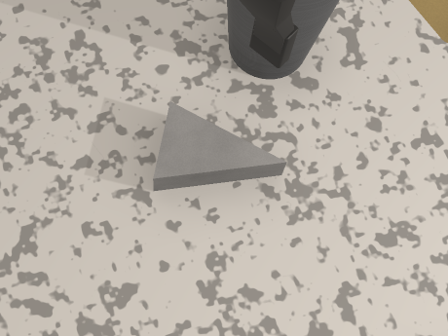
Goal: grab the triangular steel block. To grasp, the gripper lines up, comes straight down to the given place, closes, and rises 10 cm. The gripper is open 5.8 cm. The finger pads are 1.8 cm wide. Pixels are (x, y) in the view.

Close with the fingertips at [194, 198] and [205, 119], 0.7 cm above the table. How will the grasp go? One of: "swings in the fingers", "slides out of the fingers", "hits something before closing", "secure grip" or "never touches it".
secure grip
